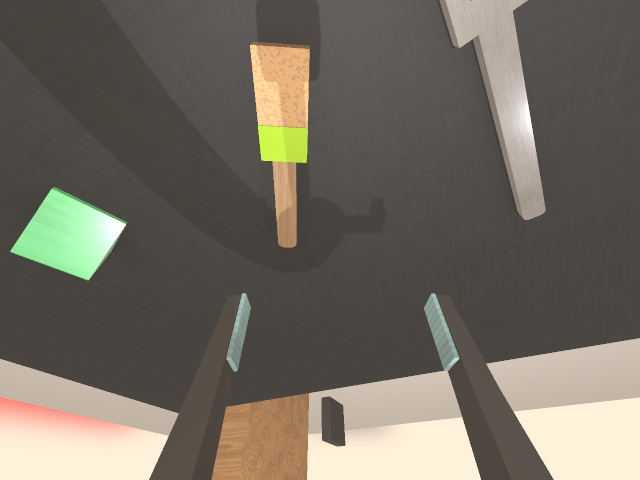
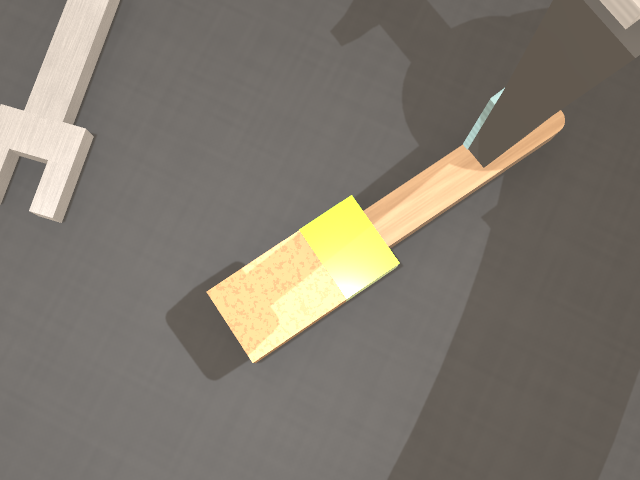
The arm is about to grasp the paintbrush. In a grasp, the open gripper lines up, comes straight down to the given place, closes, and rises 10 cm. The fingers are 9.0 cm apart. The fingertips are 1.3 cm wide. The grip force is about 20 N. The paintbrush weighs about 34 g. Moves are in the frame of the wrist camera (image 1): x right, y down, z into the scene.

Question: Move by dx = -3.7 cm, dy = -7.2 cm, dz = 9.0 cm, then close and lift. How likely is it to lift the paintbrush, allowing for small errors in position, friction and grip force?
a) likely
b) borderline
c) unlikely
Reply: a

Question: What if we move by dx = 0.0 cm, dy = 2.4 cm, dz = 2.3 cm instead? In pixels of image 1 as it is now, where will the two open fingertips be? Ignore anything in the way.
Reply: [259, 332] and [411, 332]

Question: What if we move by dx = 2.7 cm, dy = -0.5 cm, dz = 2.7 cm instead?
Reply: [304, 281] and [452, 281]

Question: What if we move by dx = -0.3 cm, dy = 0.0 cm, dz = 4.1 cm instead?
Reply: [261, 286] and [397, 287]

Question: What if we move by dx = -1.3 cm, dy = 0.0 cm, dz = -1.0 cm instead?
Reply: [215, 305] and [408, 305]
